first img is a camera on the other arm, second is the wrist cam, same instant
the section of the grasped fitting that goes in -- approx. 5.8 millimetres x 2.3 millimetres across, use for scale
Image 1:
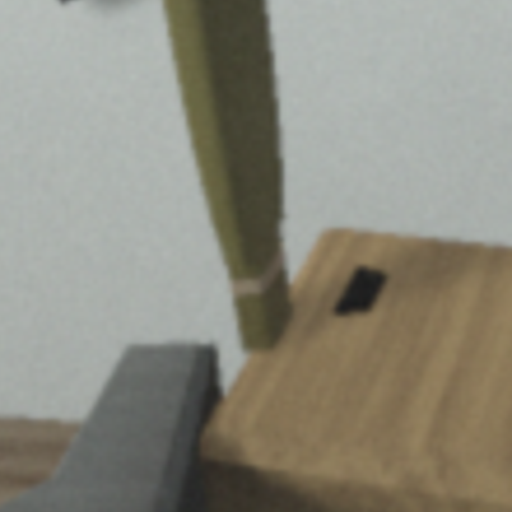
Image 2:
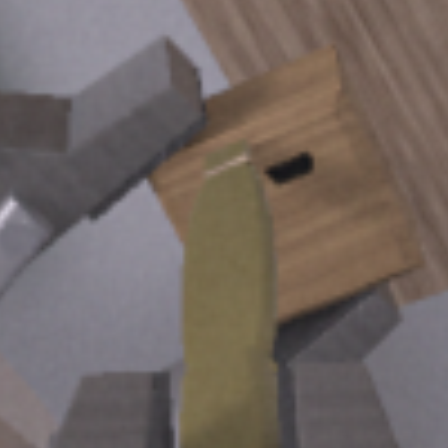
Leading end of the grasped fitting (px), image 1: (269, 330)
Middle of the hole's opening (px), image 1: (361, 291)
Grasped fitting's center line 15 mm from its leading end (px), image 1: (242, 156)
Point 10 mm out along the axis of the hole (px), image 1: (348, 182)
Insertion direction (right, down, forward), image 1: [0.06, 0.86, 0.50]
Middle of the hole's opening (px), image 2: (291, 169)
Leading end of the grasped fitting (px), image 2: (228, 154)
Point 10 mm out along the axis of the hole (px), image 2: (293, 207)
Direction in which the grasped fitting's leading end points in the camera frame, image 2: [-0.03, -0.38, 0.93]
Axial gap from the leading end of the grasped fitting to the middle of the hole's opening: 0 mm
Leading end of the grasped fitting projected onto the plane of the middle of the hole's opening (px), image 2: (228, 153)
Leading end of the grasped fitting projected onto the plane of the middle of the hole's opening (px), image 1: (270, 332)

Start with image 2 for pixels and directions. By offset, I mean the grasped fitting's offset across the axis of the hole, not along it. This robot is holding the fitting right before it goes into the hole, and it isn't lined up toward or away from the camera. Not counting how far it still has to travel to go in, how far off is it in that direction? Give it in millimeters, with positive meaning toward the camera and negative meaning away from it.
+2 mm

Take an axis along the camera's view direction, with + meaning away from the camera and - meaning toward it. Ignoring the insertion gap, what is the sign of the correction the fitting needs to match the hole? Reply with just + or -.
+

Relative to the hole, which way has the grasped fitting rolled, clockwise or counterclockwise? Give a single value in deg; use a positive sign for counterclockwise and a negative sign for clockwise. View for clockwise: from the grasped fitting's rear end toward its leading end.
1

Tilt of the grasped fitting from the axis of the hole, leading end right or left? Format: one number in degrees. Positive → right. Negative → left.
-1

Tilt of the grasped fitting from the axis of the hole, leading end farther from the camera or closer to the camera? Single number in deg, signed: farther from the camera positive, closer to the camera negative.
1
